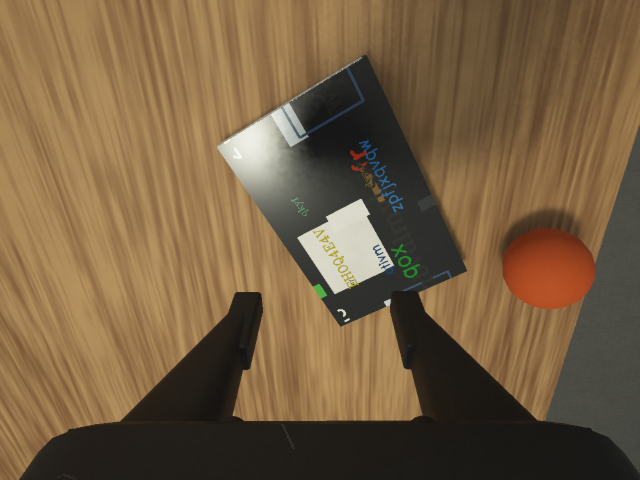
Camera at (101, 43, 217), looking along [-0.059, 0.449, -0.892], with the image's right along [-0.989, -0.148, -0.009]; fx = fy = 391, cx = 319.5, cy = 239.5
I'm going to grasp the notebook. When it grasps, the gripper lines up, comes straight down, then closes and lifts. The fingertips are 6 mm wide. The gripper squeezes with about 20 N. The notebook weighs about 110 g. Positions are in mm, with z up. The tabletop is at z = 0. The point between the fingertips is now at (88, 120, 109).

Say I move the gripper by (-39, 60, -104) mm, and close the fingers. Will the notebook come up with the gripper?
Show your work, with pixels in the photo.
Open fingertips: (337, 289) and (403, 288)
Their height above the table: 4 mm
Way in: a finger hits the notebook at (335, 289).
Answer: No.

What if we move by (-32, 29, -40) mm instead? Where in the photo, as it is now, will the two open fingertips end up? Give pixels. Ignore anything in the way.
(337, 309) and (429, 308)

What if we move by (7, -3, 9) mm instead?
(238, 308) and (375, 307)

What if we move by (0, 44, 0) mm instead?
(253, 394) and (363, 394)
